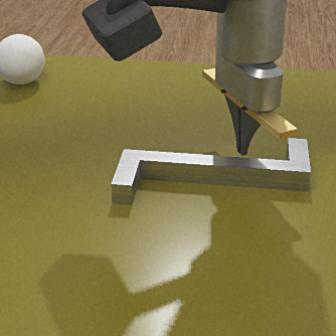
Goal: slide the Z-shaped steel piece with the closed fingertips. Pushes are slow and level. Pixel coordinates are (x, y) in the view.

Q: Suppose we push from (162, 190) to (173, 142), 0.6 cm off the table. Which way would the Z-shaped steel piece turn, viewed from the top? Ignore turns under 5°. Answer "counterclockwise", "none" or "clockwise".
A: clockwise
